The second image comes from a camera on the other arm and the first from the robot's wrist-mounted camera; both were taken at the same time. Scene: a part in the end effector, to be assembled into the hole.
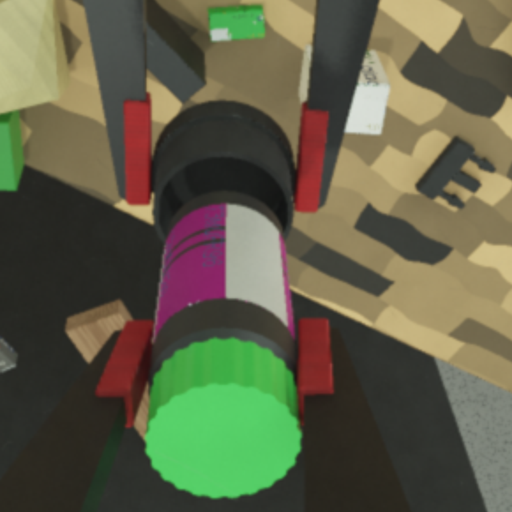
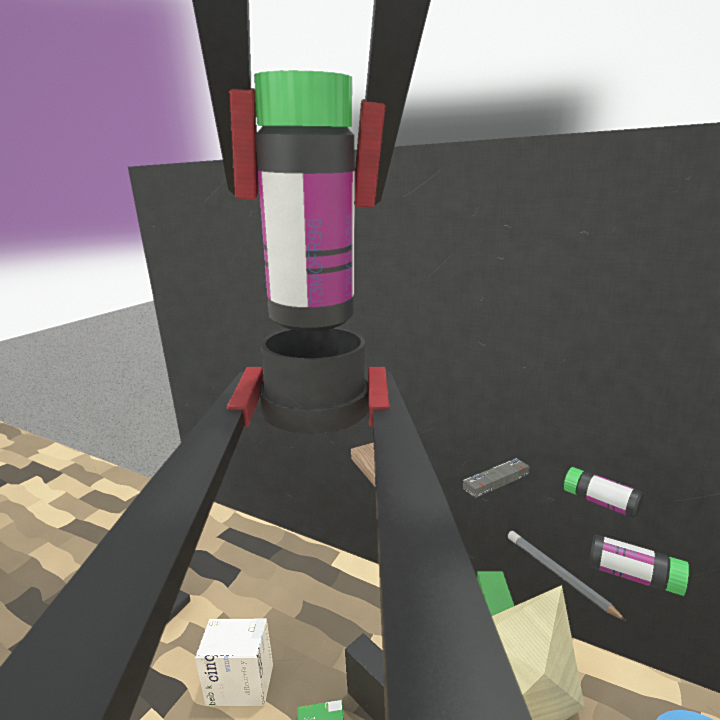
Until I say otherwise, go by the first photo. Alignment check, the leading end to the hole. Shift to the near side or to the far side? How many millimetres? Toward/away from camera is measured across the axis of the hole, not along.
near side, 2.3 mm
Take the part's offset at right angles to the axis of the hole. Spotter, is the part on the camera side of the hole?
No
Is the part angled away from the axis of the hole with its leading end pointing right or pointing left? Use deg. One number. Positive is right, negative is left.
0
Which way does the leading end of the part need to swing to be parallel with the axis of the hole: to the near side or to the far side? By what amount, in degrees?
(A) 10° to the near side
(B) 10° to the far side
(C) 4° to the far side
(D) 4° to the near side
D
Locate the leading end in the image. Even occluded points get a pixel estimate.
(225, 239)
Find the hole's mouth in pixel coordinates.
(223, 214)
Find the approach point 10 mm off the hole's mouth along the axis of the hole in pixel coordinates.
(223, 238)
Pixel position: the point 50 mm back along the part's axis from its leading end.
(224, 374)
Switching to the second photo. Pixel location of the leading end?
(311, 318)
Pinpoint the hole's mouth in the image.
(313, 341)
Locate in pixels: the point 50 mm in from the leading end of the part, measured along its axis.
(306, 150)
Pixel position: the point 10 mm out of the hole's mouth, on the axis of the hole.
(312, 311)
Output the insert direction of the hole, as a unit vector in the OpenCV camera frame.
[-0.01, 0.93, 0.36]
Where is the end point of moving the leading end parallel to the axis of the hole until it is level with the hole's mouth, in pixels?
(312, 339)
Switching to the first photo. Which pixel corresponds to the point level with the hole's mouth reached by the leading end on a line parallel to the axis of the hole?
(225, 222)
